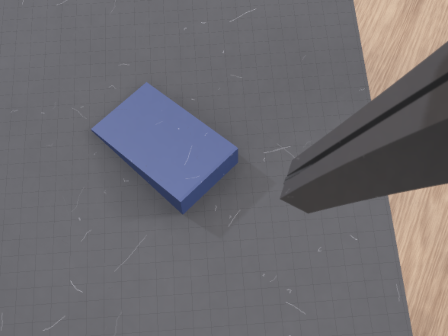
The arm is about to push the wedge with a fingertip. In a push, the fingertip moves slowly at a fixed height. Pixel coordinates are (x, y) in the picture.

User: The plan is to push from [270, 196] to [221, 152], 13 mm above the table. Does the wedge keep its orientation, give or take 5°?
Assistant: No.
